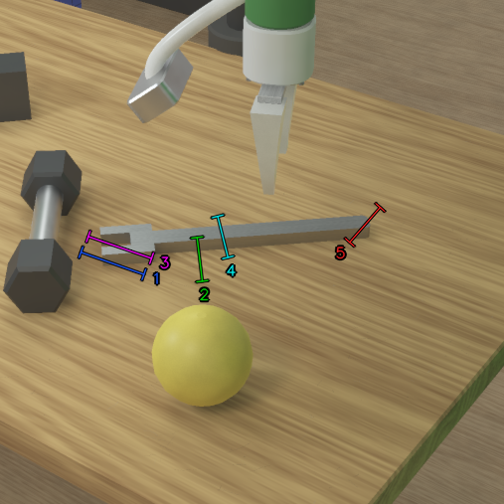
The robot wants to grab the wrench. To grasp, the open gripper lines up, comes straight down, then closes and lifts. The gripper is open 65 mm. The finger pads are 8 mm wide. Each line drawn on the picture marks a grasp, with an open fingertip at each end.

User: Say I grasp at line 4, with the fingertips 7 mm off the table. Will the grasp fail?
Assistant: No.
